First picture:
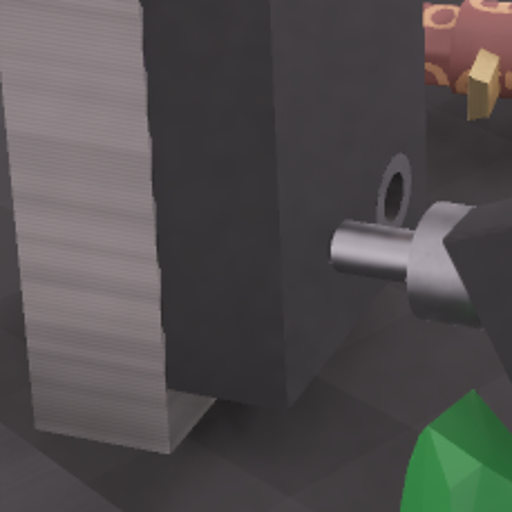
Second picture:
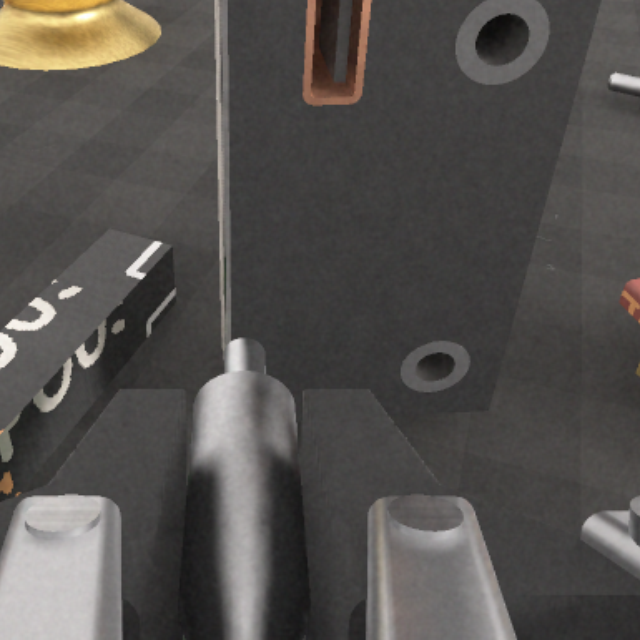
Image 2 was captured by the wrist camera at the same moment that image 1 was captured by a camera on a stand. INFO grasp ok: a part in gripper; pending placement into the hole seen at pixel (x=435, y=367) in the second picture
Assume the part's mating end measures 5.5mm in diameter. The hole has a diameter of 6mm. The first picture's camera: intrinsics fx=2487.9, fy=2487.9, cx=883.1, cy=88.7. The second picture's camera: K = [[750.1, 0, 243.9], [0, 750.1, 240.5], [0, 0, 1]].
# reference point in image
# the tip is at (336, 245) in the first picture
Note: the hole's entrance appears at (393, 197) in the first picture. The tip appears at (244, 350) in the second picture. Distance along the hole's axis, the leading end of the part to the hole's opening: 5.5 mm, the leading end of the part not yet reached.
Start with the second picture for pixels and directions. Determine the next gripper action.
Swing the part's tail end 3 degrees right and 4 degrees farther from the camera, pivoting on its tip. Shift the part 25.3 mm right and 17.8 mm farther from the camera. Then slide it straight in.
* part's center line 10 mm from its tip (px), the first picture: (424, 259)
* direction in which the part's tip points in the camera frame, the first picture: [-0.96, -0.13, 0.24]
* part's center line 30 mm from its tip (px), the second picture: (244, 546)
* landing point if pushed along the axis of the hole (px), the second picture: (241, 322)
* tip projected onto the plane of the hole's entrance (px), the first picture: (286, 236)
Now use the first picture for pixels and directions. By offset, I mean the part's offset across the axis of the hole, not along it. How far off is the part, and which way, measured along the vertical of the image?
6.2 mm toward the bottom
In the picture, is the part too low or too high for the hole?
It's too low in the picture.
